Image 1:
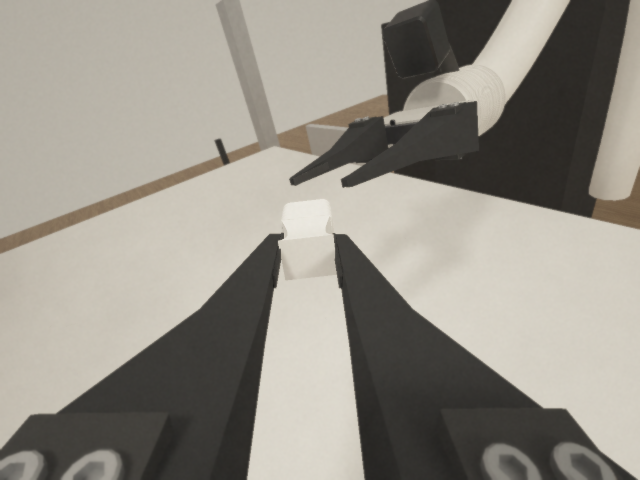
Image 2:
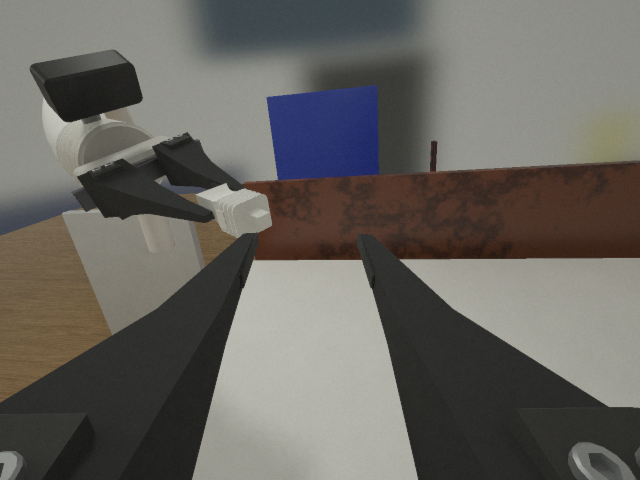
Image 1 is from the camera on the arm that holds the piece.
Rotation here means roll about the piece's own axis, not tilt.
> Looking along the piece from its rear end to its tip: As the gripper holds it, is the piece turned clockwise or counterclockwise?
Counterclockwise
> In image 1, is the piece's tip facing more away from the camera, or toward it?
Away
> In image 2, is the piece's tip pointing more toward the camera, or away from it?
Toward
